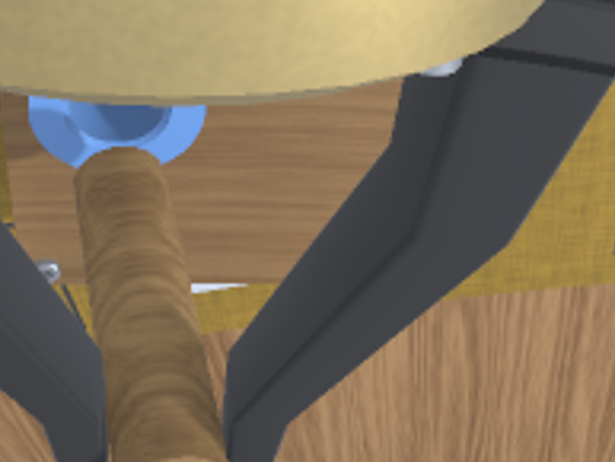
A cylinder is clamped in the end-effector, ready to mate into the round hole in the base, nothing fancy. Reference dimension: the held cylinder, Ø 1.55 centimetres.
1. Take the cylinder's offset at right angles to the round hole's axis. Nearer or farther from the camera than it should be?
farther
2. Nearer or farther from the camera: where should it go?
nearer
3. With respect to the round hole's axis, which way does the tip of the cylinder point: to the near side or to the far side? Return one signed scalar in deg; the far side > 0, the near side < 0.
0
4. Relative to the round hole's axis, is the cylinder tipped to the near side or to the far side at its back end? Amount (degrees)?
0°
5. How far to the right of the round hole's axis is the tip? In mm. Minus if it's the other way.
0.2
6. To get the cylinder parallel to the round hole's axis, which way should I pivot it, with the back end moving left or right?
Left
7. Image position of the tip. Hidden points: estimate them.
[118, 173]
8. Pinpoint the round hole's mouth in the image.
[116, 110]
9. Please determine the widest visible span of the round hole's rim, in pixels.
97 px
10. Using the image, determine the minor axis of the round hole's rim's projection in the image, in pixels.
73 px
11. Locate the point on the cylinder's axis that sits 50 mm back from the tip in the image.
[160, 407]
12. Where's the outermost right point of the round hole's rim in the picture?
[165, 110]
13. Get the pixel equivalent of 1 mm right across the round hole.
5.8
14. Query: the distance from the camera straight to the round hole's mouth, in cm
17.5 cm
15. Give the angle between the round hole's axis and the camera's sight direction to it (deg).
37°
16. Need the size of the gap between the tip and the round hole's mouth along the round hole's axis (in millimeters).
12.0 mm
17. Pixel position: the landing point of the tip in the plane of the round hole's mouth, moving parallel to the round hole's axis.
[117, 130]
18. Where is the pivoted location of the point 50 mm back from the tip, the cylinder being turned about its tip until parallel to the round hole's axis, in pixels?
[120, 410]
